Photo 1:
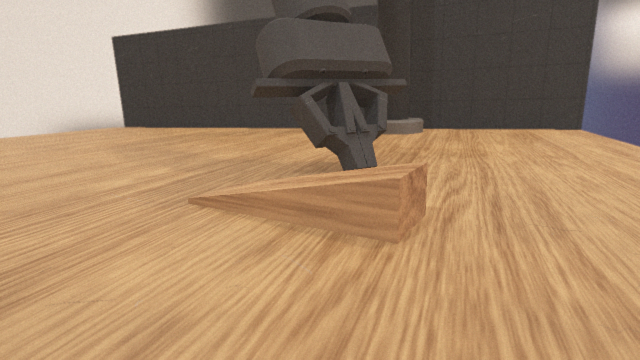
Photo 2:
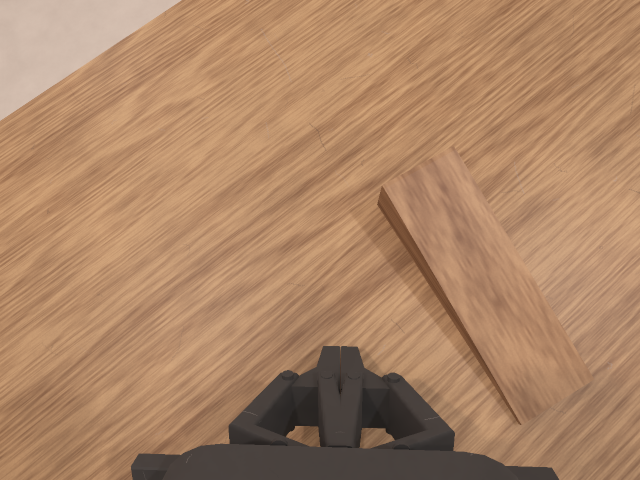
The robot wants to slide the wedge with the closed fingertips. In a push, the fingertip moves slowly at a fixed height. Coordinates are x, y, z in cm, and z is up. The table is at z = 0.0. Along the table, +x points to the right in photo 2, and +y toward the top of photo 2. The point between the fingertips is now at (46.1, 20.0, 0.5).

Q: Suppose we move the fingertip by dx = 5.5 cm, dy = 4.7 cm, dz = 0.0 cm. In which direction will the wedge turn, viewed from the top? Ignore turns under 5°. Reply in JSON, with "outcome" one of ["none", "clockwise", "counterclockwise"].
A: {"outcome": "none"}
